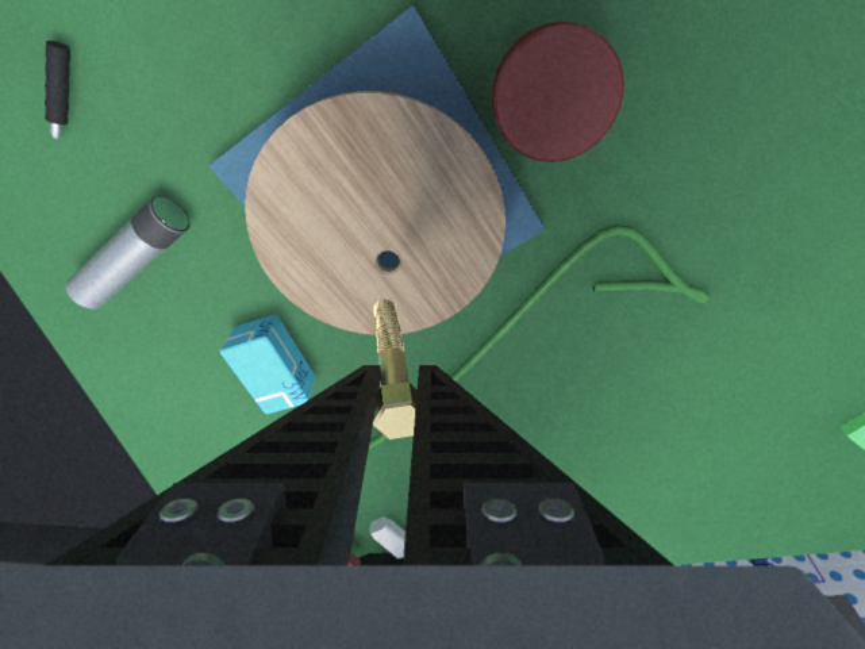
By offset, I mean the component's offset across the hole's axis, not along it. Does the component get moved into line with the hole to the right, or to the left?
left
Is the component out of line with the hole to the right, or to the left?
right
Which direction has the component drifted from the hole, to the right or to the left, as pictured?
It has drifted to the right.
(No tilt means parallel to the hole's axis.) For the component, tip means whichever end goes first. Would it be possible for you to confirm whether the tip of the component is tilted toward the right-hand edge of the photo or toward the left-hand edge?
It is tilted toward the left-hand edge.
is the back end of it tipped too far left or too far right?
right
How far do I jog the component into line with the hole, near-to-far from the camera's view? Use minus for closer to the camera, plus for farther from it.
+2.1 mm
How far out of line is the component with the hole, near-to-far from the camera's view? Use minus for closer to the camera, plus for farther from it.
-2.1 mm
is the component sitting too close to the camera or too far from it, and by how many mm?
too close to the camera, 2.1 mm
